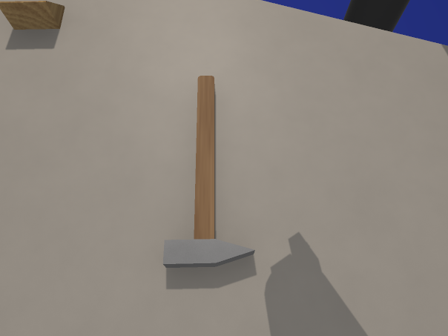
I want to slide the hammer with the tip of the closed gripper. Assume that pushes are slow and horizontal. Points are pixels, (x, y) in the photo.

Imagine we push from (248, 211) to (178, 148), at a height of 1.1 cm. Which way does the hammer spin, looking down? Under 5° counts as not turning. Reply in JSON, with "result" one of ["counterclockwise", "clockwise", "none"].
{"result": "counterclockwise"}
